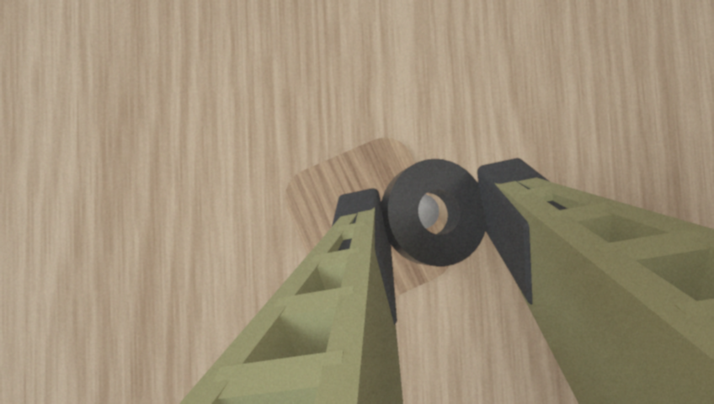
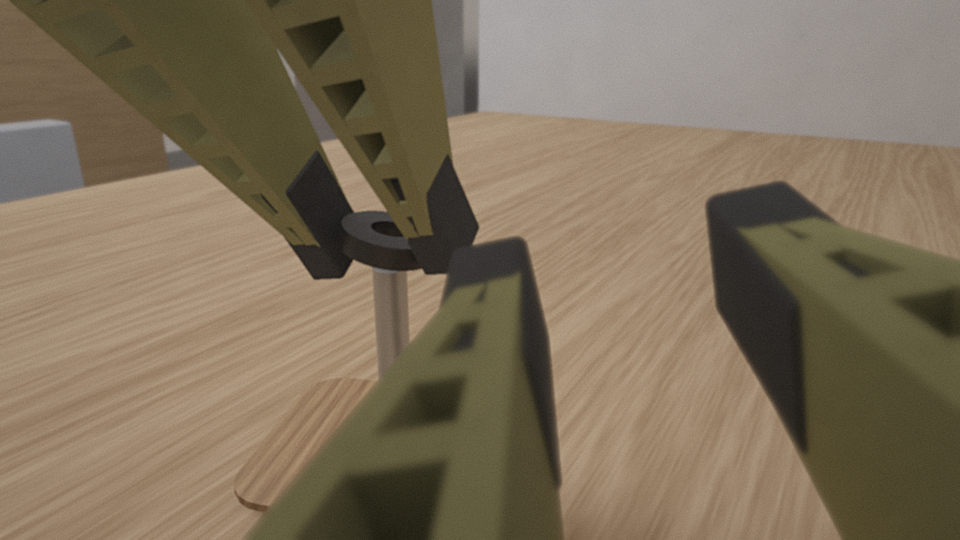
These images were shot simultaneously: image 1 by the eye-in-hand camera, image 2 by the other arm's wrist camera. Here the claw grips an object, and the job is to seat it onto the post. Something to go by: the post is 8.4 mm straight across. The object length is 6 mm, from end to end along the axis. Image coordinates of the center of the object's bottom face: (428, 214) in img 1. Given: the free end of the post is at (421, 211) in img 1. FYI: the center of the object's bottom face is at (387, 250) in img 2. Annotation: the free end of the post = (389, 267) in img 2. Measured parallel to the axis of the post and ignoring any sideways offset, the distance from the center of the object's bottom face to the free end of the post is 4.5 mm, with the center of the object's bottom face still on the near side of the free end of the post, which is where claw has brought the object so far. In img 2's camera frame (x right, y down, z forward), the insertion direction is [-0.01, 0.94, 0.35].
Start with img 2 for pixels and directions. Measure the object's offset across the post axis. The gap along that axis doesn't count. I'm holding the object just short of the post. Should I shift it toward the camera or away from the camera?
I should shift it away from the camera.

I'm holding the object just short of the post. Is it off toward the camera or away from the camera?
It's off toward the camera.

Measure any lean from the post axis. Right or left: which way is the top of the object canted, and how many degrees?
Right, 11 degrees

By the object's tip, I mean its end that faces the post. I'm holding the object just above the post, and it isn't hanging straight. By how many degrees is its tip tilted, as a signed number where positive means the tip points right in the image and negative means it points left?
-11°

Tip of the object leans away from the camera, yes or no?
Yes

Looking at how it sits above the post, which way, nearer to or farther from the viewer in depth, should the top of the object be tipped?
Away from the viewer

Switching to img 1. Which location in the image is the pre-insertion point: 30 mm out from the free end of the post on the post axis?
(467, 205)

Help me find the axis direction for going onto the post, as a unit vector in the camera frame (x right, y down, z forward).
[-0.03, 0.05, 1.00]

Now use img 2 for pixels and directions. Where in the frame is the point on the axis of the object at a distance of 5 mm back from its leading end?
(391, 231)

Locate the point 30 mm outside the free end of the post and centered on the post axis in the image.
(383, 141)

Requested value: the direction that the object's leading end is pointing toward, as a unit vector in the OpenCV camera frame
[-0.21, 0.90, 0.39]

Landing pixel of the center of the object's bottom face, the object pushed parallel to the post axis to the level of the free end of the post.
(388, 268)

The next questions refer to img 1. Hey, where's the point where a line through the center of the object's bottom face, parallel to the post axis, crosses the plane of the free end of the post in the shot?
(423, 214)

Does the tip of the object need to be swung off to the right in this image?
Yes.

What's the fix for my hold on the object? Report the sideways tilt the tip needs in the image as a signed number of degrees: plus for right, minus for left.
11°
